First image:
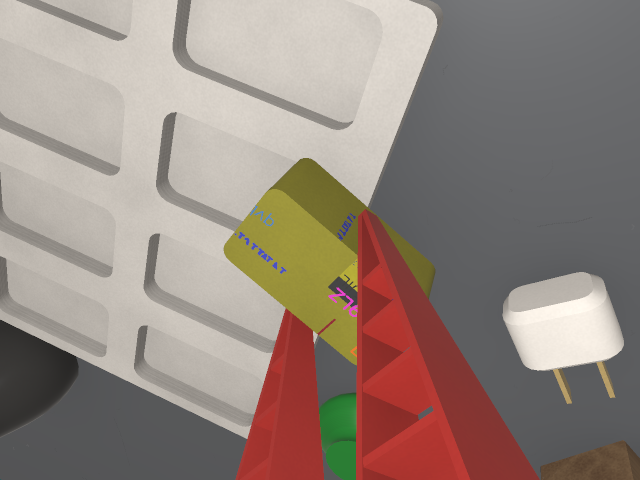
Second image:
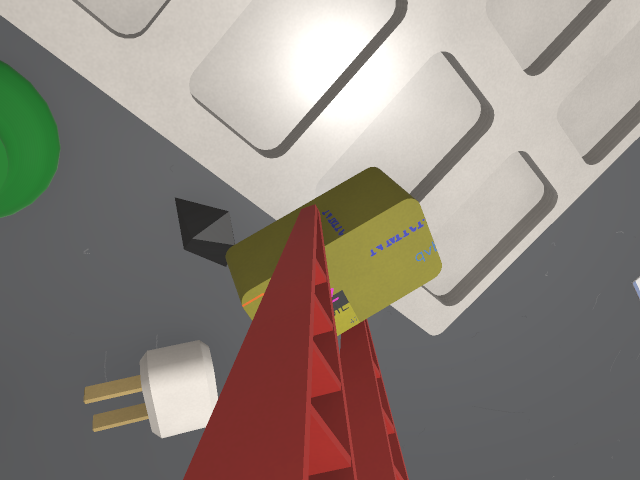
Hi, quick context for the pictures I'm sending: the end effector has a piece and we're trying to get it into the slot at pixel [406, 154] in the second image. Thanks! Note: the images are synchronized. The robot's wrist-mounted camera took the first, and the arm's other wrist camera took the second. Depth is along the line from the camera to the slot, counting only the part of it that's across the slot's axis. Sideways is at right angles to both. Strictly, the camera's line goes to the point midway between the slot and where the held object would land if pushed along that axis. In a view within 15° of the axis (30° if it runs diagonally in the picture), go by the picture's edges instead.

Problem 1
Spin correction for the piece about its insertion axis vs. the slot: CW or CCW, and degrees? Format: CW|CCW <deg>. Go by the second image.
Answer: CCW 20
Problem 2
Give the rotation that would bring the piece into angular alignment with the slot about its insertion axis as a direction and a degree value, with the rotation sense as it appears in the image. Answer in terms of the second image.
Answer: anticlockwise 20 deg
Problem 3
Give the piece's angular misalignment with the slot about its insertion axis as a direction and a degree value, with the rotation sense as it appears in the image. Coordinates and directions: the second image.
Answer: clockwise 20 deg
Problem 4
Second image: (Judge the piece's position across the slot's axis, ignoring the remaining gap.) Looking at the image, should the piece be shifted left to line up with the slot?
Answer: No
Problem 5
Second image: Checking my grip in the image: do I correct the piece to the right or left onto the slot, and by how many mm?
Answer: Right, 38 mm
